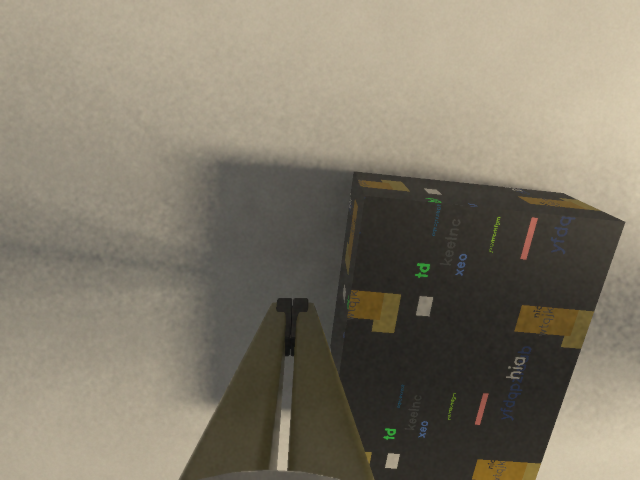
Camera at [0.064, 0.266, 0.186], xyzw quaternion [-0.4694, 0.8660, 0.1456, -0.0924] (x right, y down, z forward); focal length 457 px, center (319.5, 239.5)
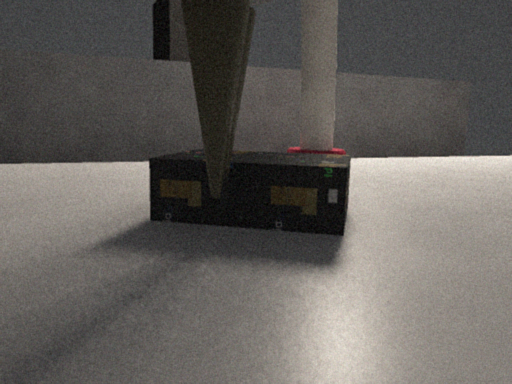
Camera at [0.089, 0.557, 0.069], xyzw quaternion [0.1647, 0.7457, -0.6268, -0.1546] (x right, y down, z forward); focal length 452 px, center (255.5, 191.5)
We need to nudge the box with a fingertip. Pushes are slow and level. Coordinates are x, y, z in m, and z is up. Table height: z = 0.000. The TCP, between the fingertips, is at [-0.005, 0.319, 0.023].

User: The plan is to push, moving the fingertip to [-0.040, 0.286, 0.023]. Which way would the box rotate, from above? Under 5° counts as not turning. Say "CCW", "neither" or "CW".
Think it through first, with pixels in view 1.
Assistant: The push goes from [292, 306] to [407, 331].
In view 1, it goes mostly right.
The center of mass is at [443, 336].
The push's line passes through the center of mass.
Pushing right, through the center of mass, slides it with almost no turn.
Answer: neither

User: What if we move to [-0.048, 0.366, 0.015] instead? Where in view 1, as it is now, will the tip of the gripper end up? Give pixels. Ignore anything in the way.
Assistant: [261, 418]

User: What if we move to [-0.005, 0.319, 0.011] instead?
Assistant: [293, 293]

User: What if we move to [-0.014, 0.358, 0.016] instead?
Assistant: [229, 358]

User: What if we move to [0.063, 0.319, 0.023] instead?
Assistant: [185, 163]

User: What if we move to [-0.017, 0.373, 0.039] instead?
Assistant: [195, 416]
